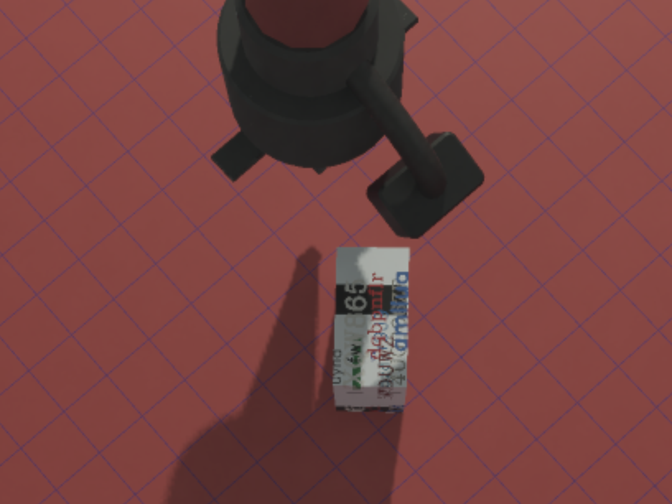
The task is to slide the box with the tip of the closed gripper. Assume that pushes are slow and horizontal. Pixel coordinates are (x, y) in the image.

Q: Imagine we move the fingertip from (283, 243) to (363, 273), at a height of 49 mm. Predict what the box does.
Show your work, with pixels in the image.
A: In the image, it goes mostly right.
The center of mass is at (371, 332).
The push's line passes above the center of mass.
Pushing right, above the center of mass, turns it clockwise.
Answer: It slides, and turns clockwise by about 15° (seen from above).
